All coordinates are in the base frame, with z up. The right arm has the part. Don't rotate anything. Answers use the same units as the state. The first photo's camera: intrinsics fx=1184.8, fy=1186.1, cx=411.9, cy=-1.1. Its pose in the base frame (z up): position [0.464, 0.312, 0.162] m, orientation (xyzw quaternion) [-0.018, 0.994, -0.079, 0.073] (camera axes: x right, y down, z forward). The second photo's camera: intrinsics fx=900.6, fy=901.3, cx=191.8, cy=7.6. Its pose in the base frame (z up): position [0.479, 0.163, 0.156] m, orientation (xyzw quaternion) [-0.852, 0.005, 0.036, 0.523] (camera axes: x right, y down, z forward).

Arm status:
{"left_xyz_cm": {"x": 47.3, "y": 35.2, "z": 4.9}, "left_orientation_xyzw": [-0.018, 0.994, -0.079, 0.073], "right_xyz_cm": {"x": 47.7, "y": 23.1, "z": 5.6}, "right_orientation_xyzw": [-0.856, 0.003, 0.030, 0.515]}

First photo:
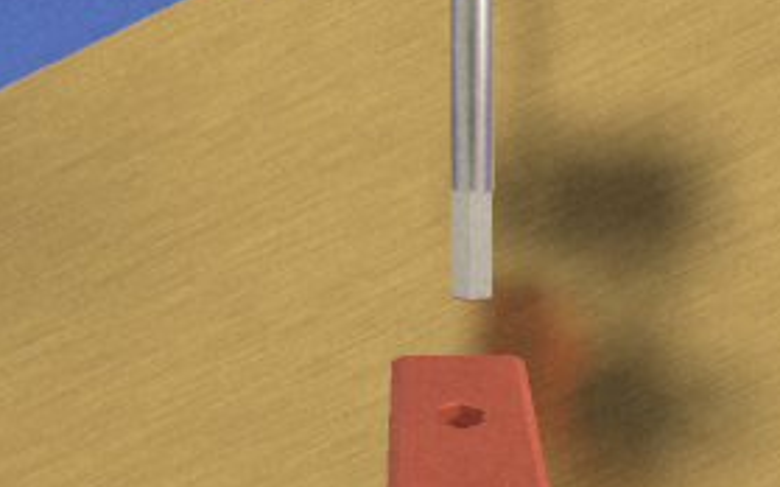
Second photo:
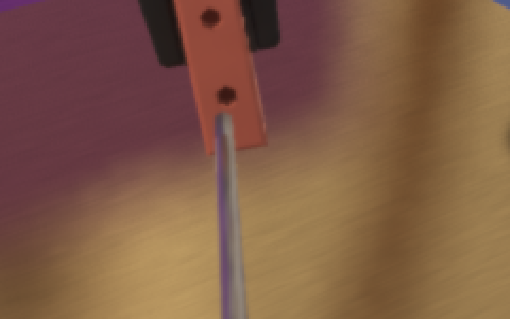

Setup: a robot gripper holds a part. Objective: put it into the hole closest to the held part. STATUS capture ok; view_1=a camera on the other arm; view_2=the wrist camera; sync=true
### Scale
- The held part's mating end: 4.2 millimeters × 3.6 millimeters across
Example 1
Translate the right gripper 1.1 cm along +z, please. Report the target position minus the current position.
{"x": 0.0, "y": 0.0, "z": 1.1}

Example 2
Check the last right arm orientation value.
[-0.856, 0.003, 0.030, 0.515]
